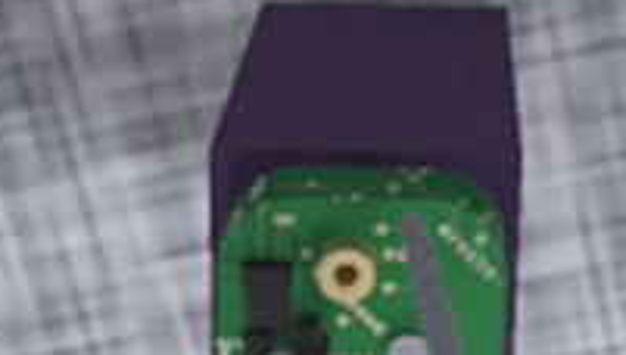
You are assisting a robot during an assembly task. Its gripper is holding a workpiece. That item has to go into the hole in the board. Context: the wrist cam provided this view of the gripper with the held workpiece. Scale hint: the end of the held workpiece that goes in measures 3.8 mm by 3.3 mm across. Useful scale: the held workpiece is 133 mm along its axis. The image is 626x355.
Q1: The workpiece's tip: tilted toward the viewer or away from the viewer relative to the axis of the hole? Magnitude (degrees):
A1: 9° away

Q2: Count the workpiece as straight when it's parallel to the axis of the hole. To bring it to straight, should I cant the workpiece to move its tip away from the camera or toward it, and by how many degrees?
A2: Tip toward the camera, 9°

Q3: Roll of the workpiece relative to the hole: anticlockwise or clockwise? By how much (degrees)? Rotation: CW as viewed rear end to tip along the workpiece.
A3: Can't tell exactly from this view: probably between 4° clockwise and 29° anticlockwise. I'd look again from closer, or from another side.

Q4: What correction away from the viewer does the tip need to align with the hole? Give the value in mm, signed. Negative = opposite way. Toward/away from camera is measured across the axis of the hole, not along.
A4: 18.6

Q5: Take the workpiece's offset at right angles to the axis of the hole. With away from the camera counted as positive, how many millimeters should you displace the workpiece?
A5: 18.6 mm

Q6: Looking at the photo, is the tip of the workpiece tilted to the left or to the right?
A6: To the left.

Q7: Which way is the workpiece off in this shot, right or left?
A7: It's off to the right.

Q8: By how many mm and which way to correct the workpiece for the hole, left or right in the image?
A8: 8.9 mm left
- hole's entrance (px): [346, 276]
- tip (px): [411, 222]
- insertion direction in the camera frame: [-0.06, -0.25, 0.97]
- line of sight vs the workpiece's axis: 17°
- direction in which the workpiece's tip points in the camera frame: [-0.16, -0.11, 0.98]
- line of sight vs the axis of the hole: 27°
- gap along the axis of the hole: 19.0 mm
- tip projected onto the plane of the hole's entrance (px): [414, 169]
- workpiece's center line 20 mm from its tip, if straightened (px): [408, 288]
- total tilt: 10°
